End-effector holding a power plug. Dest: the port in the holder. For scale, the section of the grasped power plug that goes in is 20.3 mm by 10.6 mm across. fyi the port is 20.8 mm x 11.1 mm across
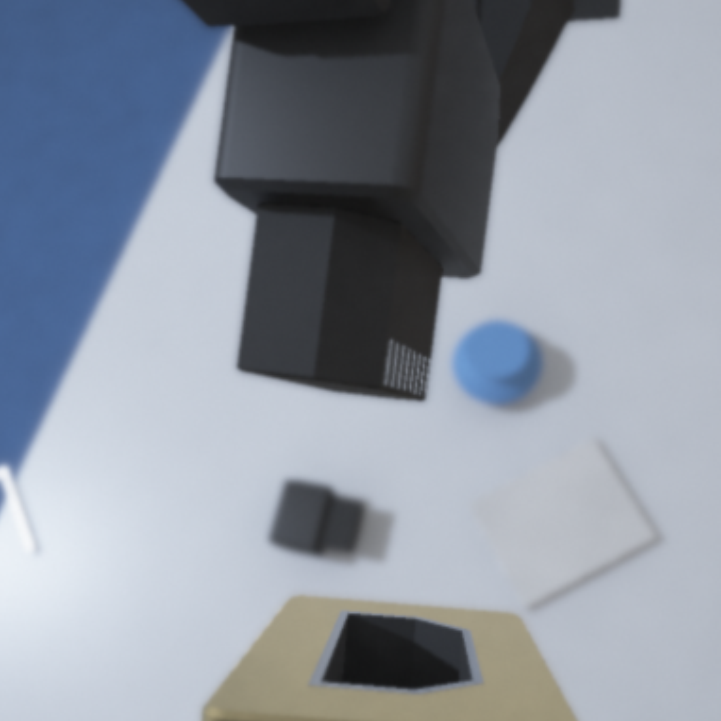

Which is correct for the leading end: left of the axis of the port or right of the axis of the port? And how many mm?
left, 6.5 mm
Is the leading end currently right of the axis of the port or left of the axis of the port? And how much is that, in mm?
left, 6.5 mm
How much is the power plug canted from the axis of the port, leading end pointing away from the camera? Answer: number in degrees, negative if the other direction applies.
0
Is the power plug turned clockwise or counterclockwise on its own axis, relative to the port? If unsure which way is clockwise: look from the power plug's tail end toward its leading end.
clockwise
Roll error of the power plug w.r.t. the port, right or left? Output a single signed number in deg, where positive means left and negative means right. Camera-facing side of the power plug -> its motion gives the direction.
+15
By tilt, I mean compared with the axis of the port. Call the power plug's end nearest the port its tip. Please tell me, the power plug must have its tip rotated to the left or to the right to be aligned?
To the right.
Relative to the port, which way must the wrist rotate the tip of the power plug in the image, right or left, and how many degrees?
Right, 2 degrees
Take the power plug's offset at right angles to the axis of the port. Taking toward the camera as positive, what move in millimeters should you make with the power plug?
1.6 mm
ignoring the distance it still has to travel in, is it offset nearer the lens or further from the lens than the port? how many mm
further from the lens, 1.6 mm
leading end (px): (347,390)
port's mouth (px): (401,647)
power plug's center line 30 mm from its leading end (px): (391,48)
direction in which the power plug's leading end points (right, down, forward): [-0.13, 0.99, -0.01]
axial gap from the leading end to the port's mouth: 21.5 mm
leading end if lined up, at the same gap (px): (423,395)
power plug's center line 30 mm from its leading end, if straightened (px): (377,47)
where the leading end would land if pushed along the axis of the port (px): (326,637)
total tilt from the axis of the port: 2 degrees
